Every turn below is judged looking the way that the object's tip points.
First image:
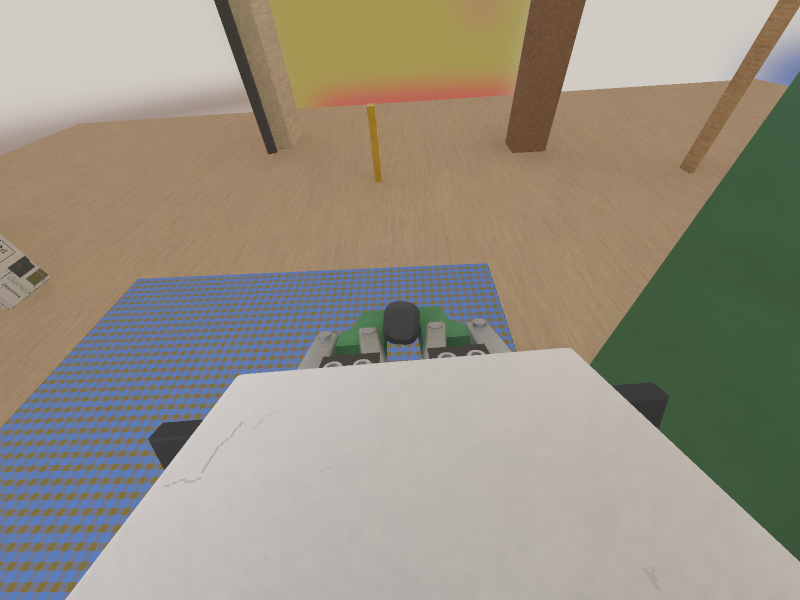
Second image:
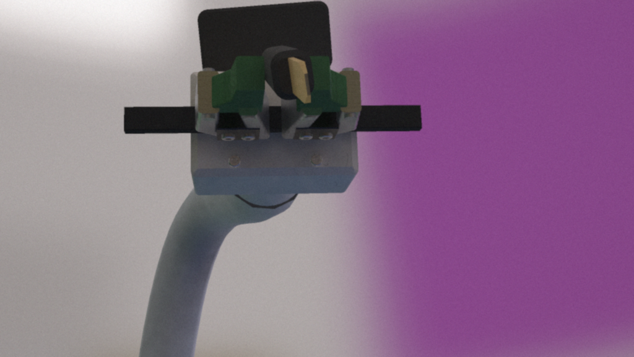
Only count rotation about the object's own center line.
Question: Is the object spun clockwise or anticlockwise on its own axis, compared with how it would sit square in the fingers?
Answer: clockwise

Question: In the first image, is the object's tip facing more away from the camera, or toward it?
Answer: away

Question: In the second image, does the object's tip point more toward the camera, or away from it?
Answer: toward
